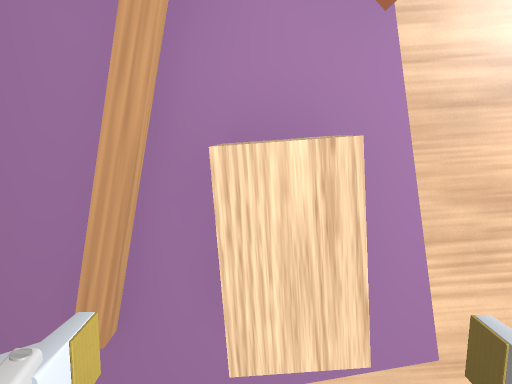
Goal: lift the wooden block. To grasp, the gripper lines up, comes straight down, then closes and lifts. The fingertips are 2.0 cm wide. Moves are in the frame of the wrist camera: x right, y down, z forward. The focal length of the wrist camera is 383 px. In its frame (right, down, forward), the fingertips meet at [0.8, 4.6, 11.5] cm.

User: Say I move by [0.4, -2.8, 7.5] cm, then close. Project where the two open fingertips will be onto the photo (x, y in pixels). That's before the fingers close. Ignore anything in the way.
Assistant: [170, 226] and [392, 228]

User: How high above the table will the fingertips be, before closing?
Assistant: 2.8 cm

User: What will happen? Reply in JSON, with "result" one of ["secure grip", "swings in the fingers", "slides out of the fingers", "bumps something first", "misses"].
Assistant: {"result": "secure grip"}
